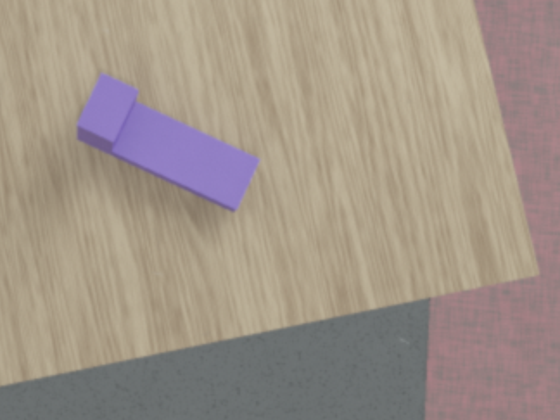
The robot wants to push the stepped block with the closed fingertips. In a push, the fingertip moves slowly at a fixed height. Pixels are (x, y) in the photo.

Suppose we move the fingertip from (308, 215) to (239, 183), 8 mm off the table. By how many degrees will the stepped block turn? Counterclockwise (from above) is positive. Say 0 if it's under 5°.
0
